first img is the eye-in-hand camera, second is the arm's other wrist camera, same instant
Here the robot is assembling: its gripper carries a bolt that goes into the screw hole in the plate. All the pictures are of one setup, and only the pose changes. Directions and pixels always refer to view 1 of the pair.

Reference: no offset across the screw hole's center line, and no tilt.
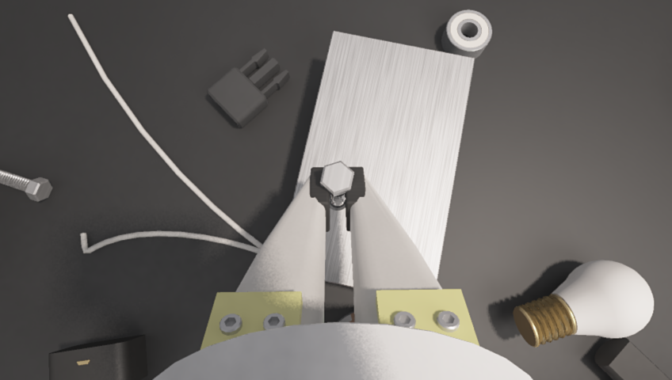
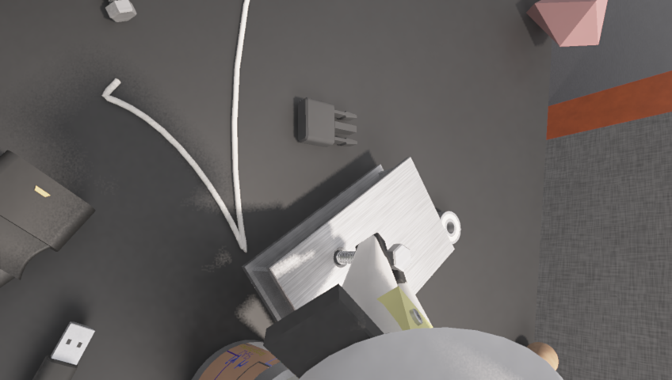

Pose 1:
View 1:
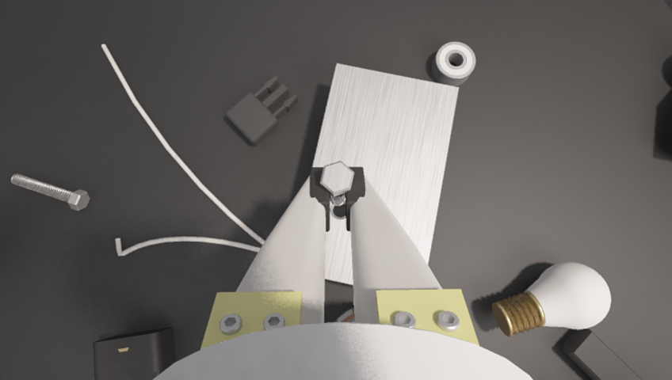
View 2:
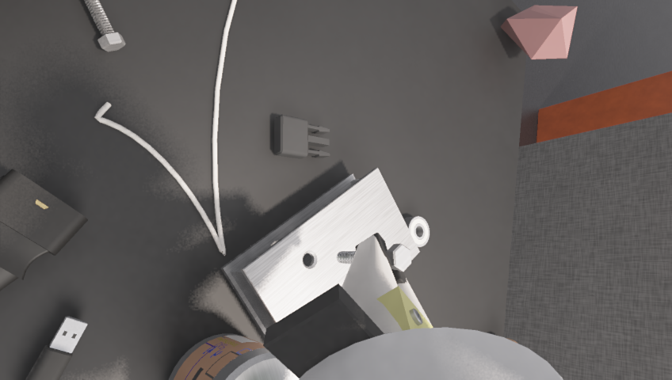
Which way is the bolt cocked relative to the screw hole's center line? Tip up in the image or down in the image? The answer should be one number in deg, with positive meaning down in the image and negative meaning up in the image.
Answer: 0
